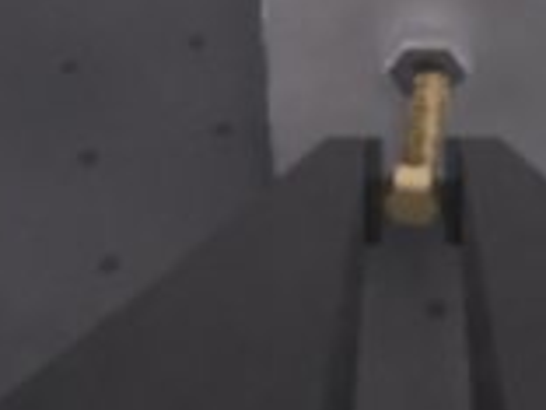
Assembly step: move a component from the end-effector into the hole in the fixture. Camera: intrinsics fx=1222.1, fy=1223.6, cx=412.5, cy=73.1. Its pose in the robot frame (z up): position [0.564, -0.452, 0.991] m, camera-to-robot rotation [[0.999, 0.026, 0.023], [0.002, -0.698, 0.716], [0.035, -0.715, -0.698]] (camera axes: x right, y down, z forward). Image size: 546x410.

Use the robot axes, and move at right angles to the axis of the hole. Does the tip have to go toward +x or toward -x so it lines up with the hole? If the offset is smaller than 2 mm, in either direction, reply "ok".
ok

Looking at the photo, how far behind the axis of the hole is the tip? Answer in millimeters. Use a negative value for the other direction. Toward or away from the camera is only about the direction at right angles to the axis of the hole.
-0.3

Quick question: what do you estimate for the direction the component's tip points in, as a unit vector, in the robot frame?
[0.13, 0.99, 0.02]

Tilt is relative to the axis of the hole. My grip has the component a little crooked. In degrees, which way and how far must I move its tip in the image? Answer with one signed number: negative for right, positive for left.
8°

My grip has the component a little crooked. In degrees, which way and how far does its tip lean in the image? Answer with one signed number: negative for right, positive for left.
-8°

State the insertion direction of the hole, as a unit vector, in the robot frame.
[0.00, 1.00, 0.00]

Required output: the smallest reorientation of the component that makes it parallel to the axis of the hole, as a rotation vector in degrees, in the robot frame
[-1, 0, 8]
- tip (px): [432, 84]
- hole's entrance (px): [426, 73]
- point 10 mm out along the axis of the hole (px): [426, 123]
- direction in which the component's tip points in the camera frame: [0.13, -0.70, 0.70]
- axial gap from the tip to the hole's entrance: 2.6 mm
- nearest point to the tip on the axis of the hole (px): [426, 86]
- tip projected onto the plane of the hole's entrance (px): [432, 71]
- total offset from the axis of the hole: 0.9 mm
